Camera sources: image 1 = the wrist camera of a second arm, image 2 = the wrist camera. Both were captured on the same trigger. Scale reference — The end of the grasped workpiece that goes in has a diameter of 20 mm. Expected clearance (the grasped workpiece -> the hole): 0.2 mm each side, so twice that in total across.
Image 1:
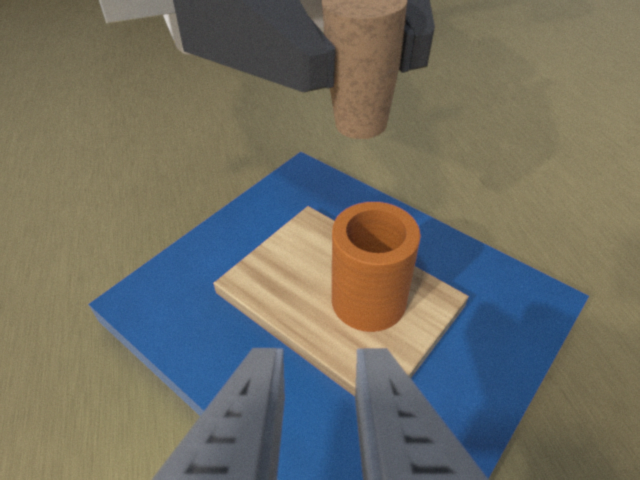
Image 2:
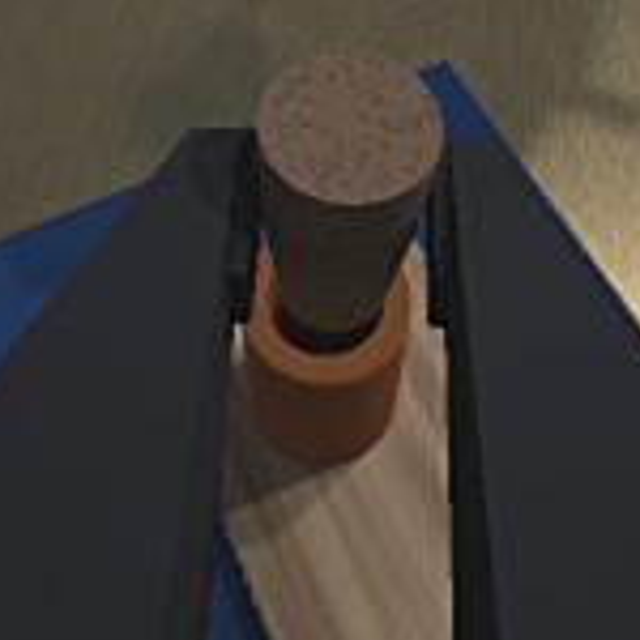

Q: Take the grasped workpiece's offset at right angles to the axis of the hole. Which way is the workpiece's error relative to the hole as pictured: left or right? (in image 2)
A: Right
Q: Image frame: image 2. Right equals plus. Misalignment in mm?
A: 1 mm
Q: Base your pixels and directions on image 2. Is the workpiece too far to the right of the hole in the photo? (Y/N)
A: Y
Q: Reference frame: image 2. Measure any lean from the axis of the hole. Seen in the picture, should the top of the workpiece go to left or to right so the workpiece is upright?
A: left
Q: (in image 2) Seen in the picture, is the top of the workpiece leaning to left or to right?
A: right
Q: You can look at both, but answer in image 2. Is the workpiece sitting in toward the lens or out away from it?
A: in
